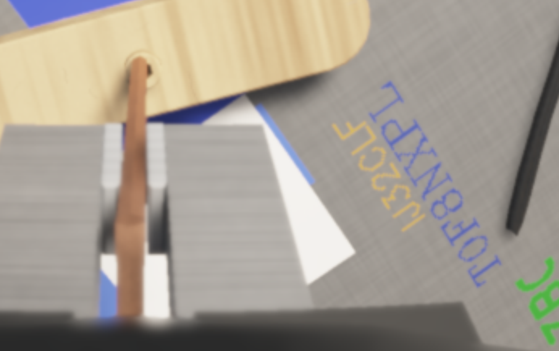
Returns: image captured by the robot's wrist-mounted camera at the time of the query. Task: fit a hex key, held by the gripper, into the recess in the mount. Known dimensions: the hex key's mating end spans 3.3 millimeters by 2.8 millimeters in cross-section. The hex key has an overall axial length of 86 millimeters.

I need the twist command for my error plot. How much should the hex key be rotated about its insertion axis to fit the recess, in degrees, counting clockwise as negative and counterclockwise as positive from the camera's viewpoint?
15°
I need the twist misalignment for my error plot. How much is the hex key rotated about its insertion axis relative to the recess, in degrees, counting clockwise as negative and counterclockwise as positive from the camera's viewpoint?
-15°
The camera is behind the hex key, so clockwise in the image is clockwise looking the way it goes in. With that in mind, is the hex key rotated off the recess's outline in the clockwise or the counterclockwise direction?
It's rotated off in the clockwise direction.
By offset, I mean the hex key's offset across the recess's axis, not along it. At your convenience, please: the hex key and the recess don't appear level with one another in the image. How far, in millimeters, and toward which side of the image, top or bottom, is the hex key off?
Toward the top, 1.7 mm
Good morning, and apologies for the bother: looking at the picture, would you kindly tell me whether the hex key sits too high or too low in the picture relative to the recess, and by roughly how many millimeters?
Too high, by 1.7 mm
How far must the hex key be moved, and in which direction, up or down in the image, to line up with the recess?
1.7 mm down
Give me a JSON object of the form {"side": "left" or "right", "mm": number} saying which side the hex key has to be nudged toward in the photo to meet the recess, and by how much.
{"side": "right", "mm": 0.7}
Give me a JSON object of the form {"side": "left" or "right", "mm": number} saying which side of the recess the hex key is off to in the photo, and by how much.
{"side": "left", "mm": 0.7}
